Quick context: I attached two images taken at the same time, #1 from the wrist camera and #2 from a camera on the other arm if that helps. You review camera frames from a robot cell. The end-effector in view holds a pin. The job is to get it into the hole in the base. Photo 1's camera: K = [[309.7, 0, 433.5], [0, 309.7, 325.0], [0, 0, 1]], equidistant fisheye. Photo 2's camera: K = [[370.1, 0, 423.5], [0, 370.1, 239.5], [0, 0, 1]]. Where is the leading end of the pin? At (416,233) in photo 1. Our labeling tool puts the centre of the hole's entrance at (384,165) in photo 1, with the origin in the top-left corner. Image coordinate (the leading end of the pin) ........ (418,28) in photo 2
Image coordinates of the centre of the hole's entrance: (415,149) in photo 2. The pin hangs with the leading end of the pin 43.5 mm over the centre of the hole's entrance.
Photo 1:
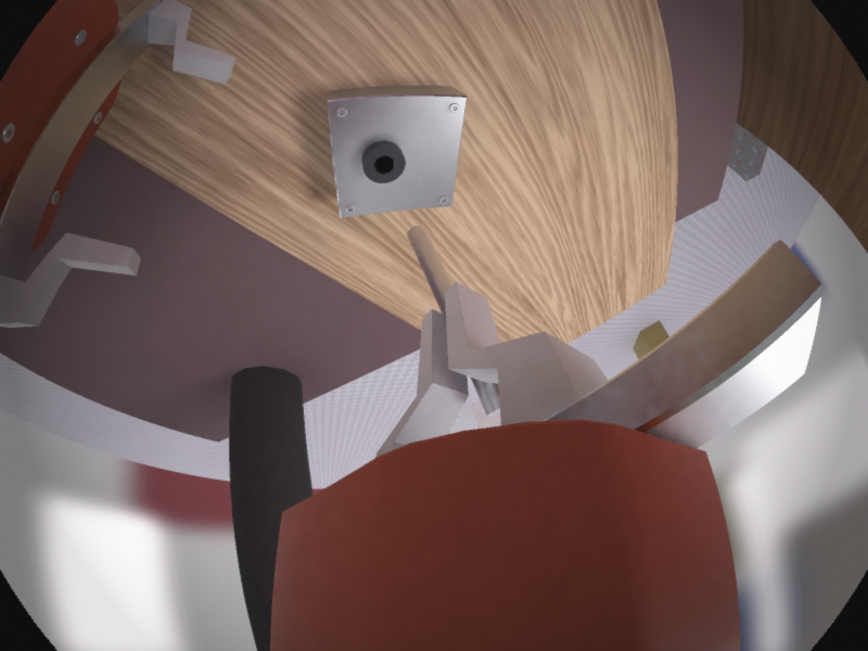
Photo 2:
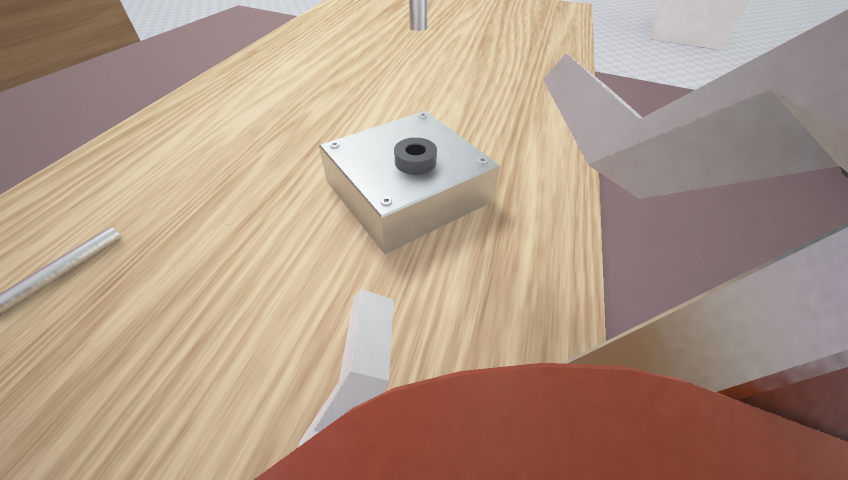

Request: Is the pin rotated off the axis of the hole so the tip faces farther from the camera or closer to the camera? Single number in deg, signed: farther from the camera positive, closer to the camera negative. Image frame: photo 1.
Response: -5
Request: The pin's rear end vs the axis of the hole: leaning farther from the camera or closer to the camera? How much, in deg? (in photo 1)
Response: Farther, 5°
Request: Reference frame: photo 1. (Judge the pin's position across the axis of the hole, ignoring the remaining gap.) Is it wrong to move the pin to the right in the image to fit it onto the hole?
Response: Yes
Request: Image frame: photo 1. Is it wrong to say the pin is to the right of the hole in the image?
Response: No
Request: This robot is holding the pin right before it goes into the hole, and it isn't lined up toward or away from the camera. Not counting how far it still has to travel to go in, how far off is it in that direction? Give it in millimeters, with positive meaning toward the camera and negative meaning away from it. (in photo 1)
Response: -5.4 mm
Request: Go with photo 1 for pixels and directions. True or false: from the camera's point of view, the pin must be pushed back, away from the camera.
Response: False
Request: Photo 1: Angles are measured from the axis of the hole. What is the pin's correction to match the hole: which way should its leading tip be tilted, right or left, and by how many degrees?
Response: Right, 5 degrees
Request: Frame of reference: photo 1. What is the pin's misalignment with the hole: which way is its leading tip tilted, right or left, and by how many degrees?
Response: Left, 5 degrees
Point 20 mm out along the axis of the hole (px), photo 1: (391,187)
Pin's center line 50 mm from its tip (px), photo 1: (482,372)
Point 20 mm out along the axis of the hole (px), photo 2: (415,103)
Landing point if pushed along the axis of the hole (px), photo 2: (418,141)
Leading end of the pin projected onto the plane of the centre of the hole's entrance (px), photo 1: (394,173)
